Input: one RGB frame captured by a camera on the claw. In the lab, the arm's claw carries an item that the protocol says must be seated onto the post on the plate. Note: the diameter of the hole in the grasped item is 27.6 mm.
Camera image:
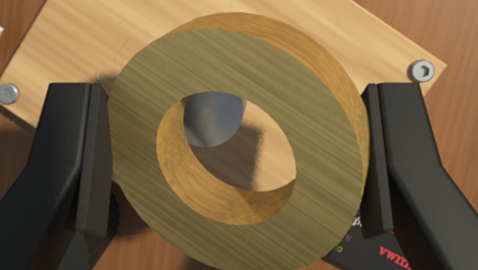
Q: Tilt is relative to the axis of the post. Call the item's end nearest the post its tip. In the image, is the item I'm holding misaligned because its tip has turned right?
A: Yes
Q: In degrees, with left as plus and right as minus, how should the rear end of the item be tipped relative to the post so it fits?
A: -15.8°
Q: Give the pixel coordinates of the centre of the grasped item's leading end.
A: [244, 132]
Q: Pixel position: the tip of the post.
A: [204, 109]
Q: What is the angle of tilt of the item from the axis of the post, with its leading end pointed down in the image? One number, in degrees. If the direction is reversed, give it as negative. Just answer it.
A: -12.3
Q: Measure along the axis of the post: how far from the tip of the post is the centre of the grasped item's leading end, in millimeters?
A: Unclear from nearly end-on: probably 1 to 14 mm. A side view would help.
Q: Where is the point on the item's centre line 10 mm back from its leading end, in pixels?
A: [226, 155]
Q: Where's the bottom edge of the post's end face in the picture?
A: [205, 147]
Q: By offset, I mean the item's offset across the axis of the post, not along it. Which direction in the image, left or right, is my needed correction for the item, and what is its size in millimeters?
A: Left, 9.7 mm
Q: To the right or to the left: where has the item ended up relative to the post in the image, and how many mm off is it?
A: To the right, 9.7 mm
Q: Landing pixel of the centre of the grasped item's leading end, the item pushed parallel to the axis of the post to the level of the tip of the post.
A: [247, 120]
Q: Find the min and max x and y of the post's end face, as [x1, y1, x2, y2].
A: [166, 71, 243, 146]
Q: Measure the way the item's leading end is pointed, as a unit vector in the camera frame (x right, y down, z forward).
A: [0.35, -0.33, 0.88]
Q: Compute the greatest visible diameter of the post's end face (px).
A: 77 px
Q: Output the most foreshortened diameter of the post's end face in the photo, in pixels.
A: 74 px
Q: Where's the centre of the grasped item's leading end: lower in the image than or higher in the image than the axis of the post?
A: lower
